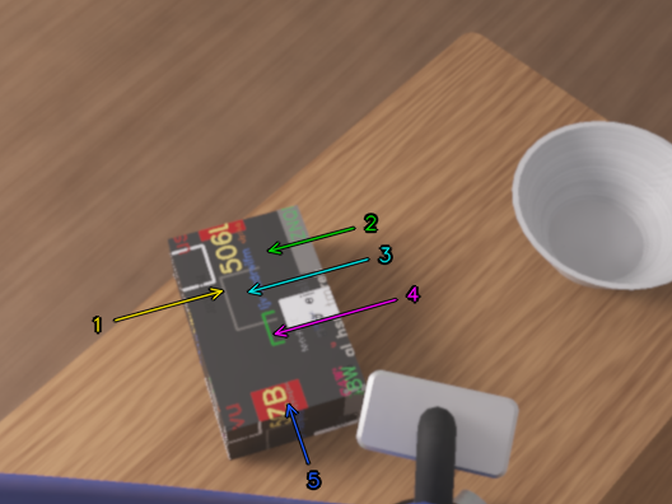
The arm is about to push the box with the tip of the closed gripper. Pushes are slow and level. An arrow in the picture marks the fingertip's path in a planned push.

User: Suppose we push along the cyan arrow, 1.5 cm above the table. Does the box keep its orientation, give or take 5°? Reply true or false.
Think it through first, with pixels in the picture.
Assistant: The push goes from [367, 259] to [249, 291].
In the picture, it goes mostly left.
The center of mass is at [264, 329]. Projected to the push's height, it's at [264, 334].
The push's line passes above the center of mass.
Pushing left, above the center of mass, turns it counterclockwise.
Answer: false
